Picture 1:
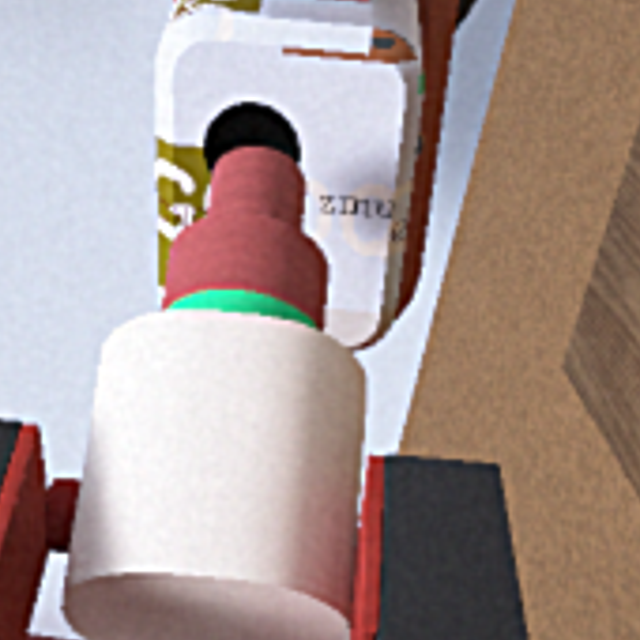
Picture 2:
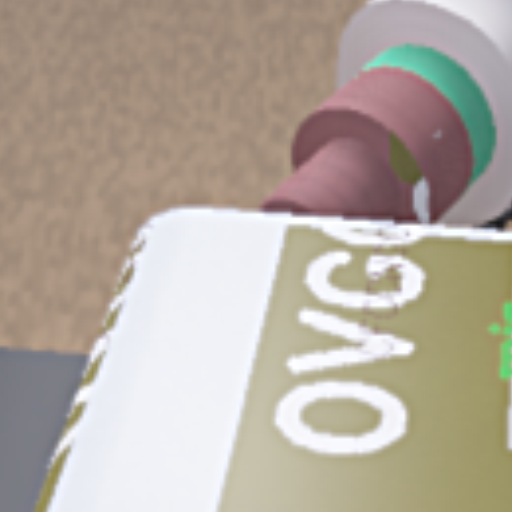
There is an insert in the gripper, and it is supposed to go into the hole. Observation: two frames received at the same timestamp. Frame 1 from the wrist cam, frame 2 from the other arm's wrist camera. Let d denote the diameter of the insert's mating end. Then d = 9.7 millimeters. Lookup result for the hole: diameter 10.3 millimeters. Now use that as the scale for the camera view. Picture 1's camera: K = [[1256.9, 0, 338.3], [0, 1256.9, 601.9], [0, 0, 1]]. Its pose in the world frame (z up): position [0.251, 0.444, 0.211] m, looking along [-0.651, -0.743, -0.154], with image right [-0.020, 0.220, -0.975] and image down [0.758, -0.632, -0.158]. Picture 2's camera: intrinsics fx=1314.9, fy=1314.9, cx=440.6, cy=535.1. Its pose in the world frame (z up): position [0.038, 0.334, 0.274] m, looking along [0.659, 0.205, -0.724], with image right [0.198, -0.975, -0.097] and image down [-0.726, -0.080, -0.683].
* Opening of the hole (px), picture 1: x=252, y=151
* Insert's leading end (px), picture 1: x=259, y=179
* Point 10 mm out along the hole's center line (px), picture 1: x=245, y=190
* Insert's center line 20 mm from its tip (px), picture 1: x=240, y=343
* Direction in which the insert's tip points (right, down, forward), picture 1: [0.07, -0.92, 0.39]
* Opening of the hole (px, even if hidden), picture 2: x=298, y=306
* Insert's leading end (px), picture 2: x=297, y=243
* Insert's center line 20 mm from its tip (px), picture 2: x=406, y=139
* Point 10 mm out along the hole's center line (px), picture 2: x=313, y=236
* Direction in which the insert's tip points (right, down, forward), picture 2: [-0.49, 0.65, -0.58]
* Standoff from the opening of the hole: 10.9 mm
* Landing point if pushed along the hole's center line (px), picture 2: x=279, y=318
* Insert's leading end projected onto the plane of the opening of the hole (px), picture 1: x=266, y=137
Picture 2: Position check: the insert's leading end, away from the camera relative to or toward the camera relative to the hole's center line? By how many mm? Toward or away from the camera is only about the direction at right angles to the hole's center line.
1.9 mm away
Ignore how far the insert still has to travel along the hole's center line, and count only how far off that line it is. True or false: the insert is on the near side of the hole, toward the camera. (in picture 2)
False
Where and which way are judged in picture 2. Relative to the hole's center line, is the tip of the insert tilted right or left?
Left
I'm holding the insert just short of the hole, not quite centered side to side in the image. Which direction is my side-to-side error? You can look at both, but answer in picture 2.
Leftward.
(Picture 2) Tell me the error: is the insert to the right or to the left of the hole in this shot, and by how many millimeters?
To the left, 1.3 millimeters
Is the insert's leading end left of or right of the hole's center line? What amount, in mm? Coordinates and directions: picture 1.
1.3 mm right
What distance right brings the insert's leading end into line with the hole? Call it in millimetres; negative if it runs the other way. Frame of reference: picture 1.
-1.3
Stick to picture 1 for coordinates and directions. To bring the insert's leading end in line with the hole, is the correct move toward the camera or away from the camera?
Away
